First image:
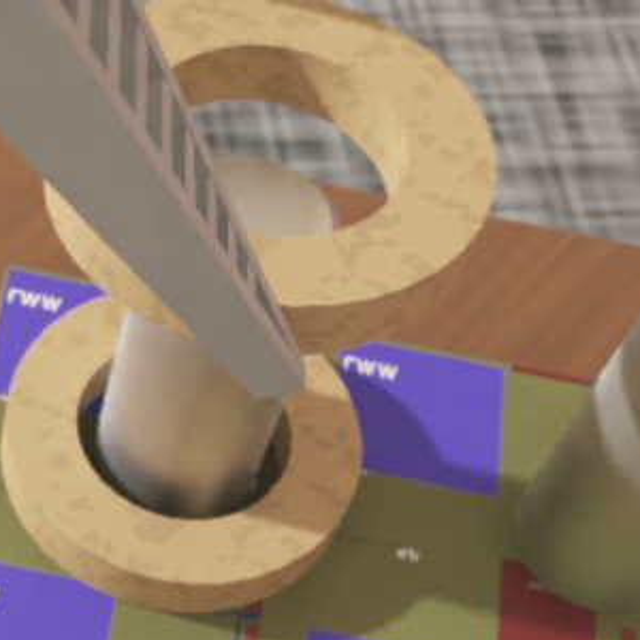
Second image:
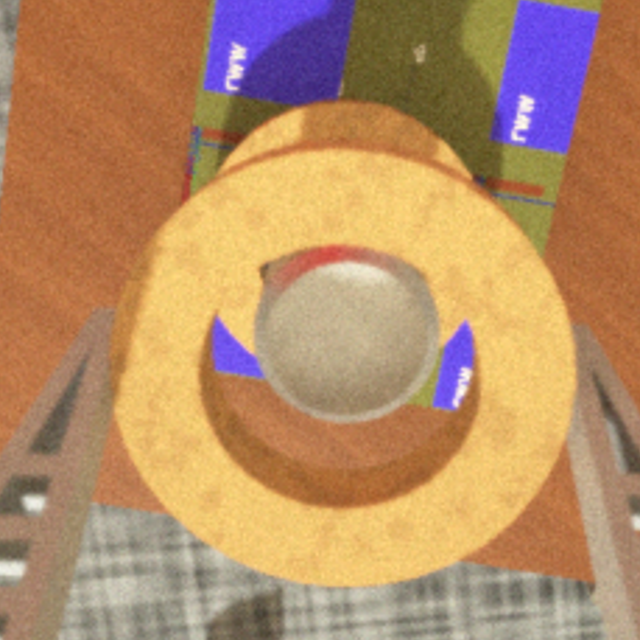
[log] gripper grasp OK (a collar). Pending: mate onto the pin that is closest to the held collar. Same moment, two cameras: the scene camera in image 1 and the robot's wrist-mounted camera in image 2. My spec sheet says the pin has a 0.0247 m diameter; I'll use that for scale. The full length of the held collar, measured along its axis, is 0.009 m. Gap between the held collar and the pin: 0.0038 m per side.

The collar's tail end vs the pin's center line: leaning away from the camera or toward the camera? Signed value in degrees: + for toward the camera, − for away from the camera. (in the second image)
-1
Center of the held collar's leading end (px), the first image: (258, 190)
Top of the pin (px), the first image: (250, 217)
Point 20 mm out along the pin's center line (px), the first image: (286, 100)
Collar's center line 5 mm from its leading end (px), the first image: (266, 160)
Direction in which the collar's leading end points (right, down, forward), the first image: [-0.05, 0.54, 0.84]
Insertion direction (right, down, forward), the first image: [-0.06, 0.49, 0.87]
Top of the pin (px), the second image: (346, 340)
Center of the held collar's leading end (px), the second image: (342, 350)
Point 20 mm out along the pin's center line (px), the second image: (349, 409)
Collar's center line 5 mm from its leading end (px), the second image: (340, 367)
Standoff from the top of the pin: 4.1 mm
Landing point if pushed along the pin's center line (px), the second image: (341, 338)
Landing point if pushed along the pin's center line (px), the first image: (251, 213)
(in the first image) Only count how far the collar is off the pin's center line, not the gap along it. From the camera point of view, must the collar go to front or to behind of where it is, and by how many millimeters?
To front, 0.7 mm
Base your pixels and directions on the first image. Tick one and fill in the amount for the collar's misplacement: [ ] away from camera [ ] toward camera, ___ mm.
Away from camera, 0.7 mm
